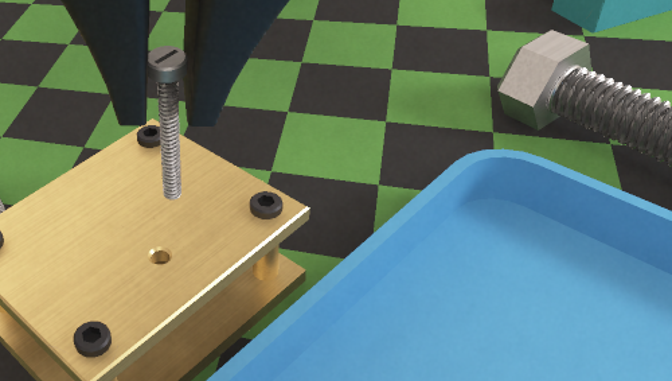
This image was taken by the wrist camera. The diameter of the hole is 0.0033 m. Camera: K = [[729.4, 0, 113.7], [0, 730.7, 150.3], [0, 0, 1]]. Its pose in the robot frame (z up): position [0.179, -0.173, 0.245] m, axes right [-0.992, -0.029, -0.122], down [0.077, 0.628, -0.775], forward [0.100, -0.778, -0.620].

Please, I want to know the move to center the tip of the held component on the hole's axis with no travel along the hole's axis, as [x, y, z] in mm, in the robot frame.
[3.2, -1.0, 0.0]
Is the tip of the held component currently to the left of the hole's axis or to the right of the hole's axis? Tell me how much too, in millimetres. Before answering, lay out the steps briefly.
Leading end at [172, 193], hole at [160, 255]
Gap along the axis ≈ 15.2 mm
Pushed straight in, it lands at [178, 258]
Its miss has a component of 18.2 px to the right
Scale that way ≈ 5.79 px/mm
Offset = 18.2 / 5.79 = 3.1 mm
Answer: Right, 3.1 mm
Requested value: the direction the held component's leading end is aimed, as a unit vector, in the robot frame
[0.04, -0.06, -1.00]
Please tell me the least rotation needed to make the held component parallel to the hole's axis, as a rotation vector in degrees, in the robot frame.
[4, 2, 0]
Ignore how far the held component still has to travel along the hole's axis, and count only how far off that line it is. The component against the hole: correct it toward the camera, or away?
away
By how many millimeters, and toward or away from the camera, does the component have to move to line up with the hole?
1.2 mm away from the camera.
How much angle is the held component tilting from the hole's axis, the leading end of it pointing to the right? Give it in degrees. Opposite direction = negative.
-2
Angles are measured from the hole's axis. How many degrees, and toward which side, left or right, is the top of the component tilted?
2 degrees, right
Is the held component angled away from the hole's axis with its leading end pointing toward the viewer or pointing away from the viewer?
Away
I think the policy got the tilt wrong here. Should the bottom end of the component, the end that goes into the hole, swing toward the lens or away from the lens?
toward
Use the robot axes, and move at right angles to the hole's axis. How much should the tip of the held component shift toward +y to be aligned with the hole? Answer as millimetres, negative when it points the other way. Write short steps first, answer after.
Move to the right ≈ -3.1 mm, along [-1.00, -0.05, 0.00]
Move away from the viewer ≈ 1.2 mm, along [0.05, -1.00, 0.00]
y: -3.1 × -0.05 + 1.2 × -1.0 = -1.0 mm
Answer: -1.0
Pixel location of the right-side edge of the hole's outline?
[169, 254]
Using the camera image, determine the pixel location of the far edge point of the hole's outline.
[159, 248]
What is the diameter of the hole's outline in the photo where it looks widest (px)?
19 px
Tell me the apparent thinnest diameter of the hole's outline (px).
14 px
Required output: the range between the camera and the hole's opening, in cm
12.8 cm
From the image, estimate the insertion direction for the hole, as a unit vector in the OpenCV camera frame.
[0.12, 0.77, 0.62]
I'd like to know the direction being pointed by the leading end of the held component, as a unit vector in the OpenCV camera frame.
[0.08, 0.74, 0.67]
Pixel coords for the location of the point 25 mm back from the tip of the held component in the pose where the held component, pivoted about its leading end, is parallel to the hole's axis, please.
[159, 60]
